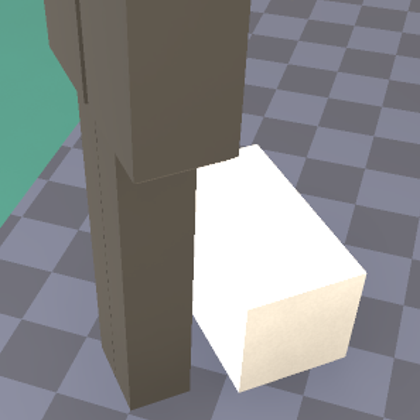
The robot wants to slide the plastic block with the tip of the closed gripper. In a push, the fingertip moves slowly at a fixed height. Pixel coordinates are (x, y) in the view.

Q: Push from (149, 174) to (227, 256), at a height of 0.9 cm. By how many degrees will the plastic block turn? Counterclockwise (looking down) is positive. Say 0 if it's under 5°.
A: 0
